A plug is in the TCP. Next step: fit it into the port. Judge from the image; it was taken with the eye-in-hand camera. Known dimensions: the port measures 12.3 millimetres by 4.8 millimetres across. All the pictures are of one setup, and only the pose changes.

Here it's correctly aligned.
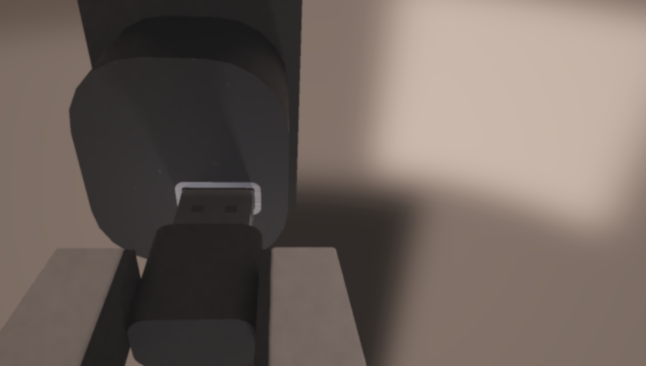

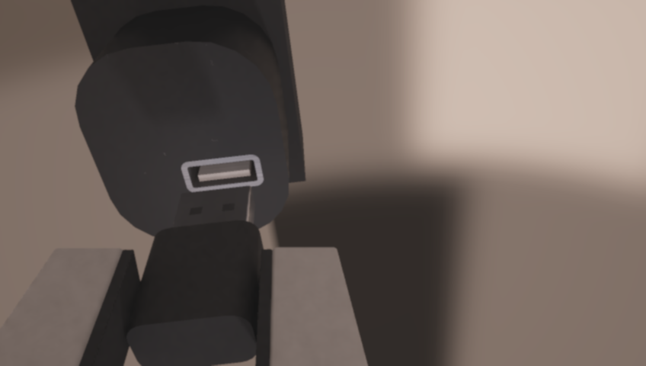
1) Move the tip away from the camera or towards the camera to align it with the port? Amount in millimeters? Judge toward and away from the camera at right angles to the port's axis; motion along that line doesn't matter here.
0 mm

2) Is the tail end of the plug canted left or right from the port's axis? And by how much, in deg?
0°

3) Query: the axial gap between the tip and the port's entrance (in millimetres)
8 mm

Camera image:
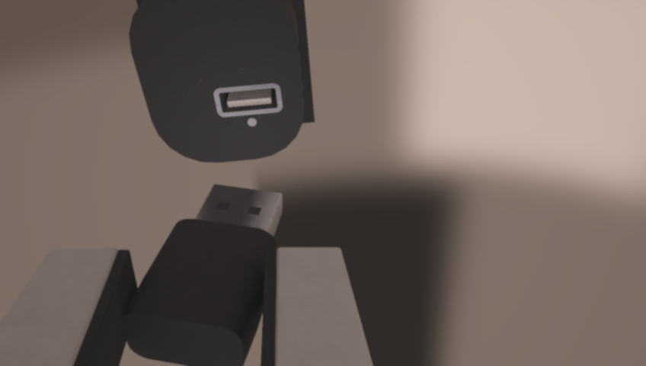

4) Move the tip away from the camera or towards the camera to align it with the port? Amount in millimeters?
Towards, 3 mm

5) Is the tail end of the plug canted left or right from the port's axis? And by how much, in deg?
Left, 12°

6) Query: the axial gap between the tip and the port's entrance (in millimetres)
31 mm

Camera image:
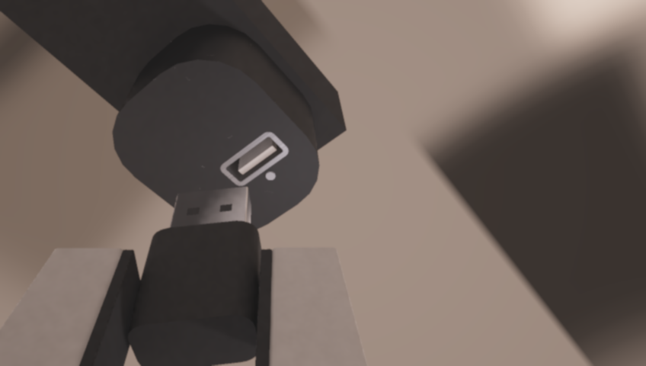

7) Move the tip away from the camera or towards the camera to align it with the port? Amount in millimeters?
Away, 3 mm

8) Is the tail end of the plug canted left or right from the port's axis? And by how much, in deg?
Right, 1°

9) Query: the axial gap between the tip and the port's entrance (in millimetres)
19 mm

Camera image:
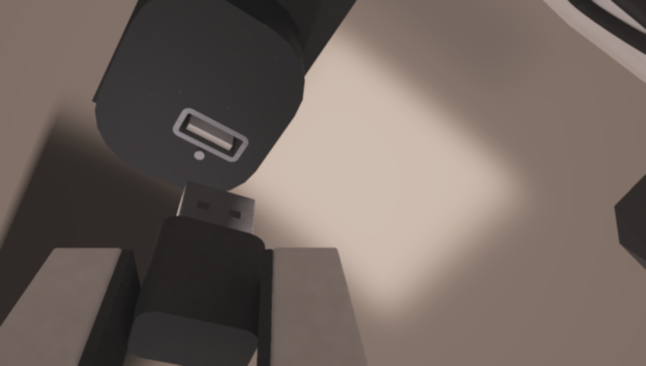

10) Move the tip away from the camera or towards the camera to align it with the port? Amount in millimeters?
Towards, 1 mm

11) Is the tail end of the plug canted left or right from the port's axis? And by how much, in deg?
0°

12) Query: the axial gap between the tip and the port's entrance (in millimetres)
19 mm

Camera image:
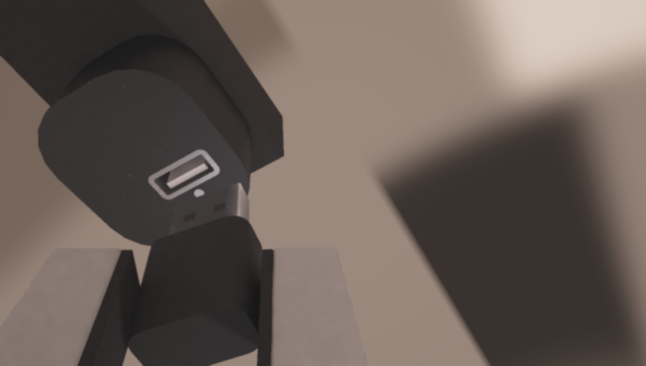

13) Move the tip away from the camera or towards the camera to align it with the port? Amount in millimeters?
Away, 8 mm

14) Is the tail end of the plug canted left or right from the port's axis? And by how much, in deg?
Right, 1°

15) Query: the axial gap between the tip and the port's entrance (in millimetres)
18 mm

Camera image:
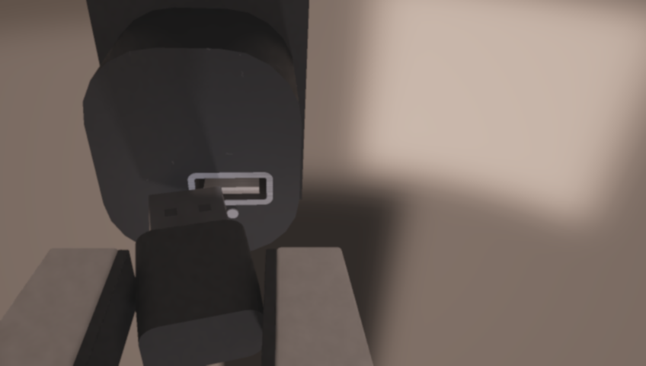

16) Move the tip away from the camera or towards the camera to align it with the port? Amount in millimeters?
Towards, 2 mm

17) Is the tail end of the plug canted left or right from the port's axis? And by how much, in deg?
Right, 11°

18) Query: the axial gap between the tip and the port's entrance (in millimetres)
2 mm

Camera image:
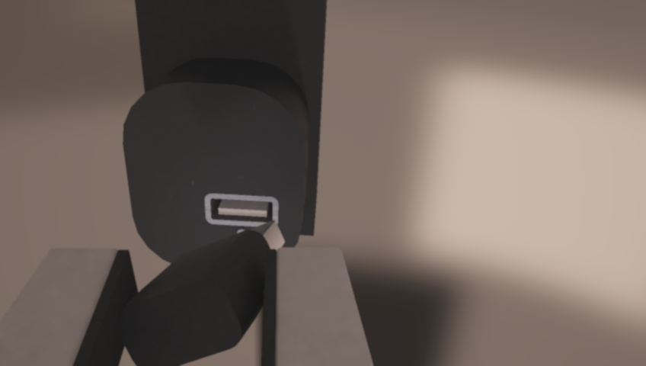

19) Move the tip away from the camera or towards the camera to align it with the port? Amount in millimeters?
Away, 1 mm

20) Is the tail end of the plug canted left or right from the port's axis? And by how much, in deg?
Left, 11°

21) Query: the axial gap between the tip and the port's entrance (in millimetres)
11 mm
